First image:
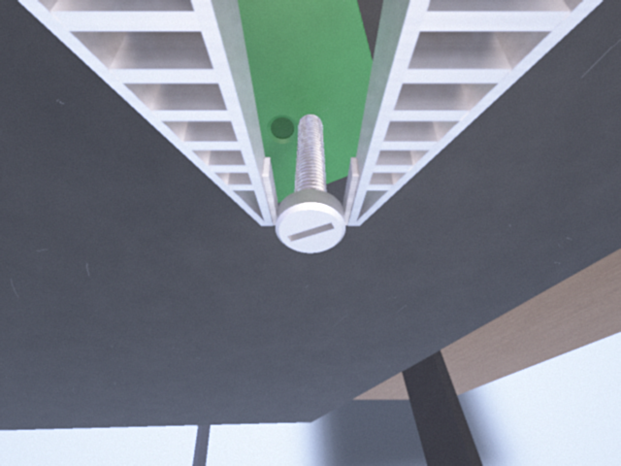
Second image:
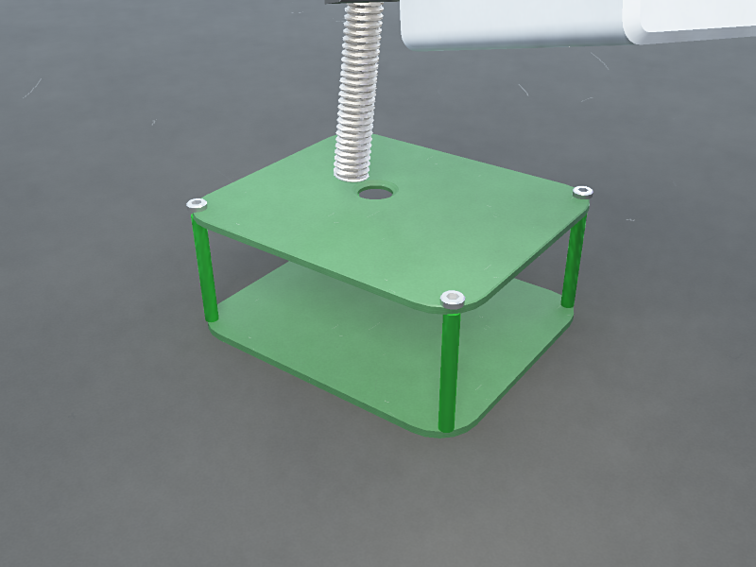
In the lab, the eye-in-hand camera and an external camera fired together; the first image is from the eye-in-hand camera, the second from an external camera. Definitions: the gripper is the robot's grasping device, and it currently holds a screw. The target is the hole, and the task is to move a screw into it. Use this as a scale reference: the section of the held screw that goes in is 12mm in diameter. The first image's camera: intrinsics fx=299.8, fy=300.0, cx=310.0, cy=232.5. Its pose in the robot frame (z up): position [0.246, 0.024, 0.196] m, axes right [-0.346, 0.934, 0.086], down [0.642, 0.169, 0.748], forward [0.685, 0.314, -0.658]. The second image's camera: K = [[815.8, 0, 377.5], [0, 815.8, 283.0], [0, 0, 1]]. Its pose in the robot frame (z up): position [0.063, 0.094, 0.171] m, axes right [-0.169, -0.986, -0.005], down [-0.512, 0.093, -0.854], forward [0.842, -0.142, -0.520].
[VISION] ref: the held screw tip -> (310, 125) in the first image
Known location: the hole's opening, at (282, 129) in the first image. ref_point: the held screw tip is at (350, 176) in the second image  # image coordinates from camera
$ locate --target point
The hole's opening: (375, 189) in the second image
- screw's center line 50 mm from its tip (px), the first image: (310, 188)
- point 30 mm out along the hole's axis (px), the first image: (284, 163)
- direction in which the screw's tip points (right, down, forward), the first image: [0.00, -0.72, 0.69]
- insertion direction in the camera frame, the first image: [-0.09, -0.75, 0.66]
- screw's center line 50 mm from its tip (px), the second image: (363, 23)
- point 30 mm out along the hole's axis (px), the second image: (374, 107)
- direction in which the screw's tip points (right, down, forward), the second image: [-0.09, 0.85, 0.51]
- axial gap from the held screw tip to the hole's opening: 11.4 mm
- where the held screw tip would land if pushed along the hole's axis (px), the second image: (351, 206)
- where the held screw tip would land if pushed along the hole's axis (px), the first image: (308, 114)

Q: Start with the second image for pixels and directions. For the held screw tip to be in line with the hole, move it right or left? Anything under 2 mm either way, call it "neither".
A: right

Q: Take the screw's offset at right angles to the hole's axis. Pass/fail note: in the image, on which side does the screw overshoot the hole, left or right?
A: Left

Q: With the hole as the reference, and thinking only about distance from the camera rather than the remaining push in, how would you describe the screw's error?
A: Closer to the camera than the target

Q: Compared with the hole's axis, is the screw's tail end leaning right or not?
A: yes

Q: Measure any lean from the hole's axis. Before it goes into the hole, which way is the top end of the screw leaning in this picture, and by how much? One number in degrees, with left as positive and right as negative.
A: -5°

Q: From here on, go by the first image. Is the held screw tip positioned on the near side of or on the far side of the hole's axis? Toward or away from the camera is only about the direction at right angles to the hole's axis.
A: near side

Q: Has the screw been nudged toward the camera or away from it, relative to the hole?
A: Toward it
